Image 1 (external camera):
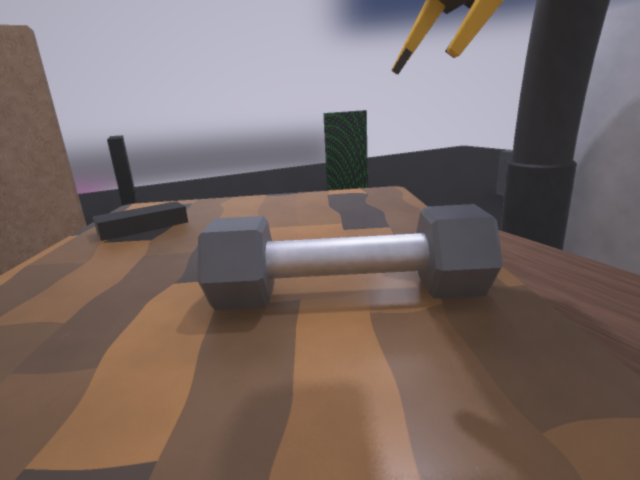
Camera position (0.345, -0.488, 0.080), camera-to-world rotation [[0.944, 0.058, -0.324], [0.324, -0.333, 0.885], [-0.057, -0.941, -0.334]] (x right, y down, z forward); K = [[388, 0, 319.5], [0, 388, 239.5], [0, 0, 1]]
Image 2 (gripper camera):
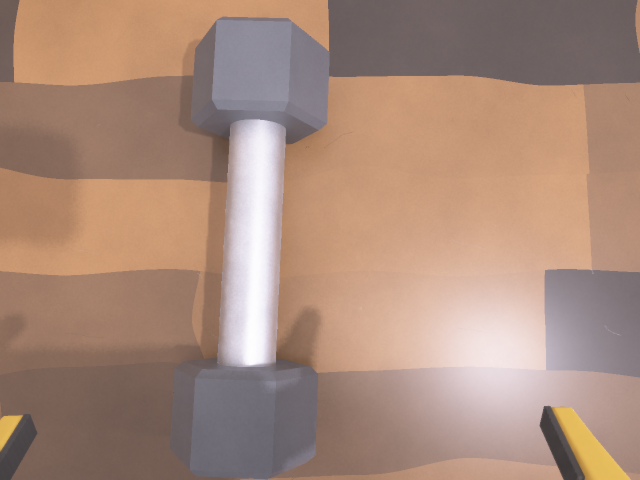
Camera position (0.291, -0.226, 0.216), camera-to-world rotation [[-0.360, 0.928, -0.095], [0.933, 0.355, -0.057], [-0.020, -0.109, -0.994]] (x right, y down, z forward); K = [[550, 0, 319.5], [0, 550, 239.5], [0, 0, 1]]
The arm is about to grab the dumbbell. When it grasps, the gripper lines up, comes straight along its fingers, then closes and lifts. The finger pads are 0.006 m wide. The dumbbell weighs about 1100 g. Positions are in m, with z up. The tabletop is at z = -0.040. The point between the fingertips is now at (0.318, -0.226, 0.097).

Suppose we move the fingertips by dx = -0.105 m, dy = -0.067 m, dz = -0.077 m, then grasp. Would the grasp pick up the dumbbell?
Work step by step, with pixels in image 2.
Open fingertips: (97, 42) and (382, 34)
Their height above the table: 0.061 m
Way in: clear.
Between the pads: nothing. They close 0.009 m short of it.
Answer: No.

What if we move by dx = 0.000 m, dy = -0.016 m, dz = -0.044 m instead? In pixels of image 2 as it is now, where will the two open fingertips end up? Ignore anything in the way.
(66, 369) and (430, 363)

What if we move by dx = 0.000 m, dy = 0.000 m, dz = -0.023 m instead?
(83, 402) and (505, 395)

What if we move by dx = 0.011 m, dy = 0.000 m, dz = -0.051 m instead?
(110, 419) and (464, 414)

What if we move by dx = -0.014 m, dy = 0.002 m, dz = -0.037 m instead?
(132, 349) and (513, 342)

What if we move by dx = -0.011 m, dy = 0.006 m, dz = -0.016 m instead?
(111, 371) and (553, 364)

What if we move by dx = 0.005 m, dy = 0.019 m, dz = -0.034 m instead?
(159, 438) and (556, 432)
